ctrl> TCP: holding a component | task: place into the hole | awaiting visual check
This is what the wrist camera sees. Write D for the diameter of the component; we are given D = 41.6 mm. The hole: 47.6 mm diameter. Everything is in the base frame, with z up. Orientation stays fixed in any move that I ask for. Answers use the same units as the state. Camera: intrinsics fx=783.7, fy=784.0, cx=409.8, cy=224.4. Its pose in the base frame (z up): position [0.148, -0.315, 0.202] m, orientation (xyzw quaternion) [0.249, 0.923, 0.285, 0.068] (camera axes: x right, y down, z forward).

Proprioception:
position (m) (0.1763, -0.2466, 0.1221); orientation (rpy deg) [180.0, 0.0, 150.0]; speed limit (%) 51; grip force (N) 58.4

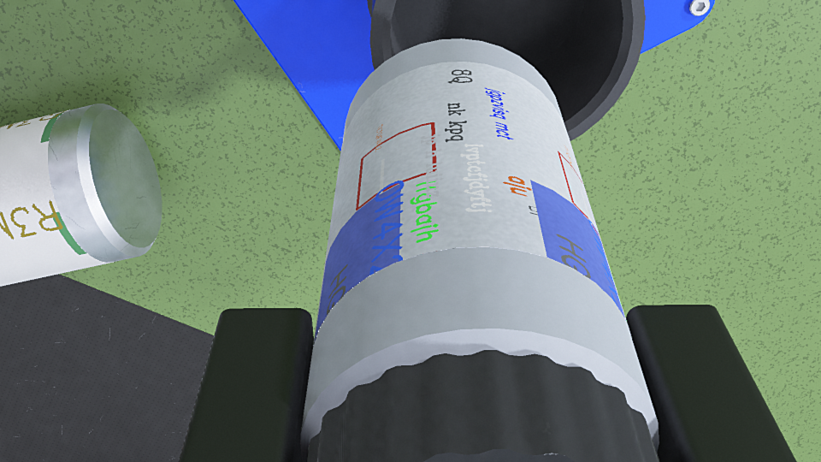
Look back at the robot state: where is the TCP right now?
(0.1763, -0.2466, 0.1221)
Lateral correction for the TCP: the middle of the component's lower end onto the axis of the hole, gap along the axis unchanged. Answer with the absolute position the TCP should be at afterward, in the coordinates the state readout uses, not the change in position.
(0.1599, -0.2516, 0.1221)
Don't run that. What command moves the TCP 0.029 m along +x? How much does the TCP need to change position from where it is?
(0.0290, 0.0000, 0.0000)
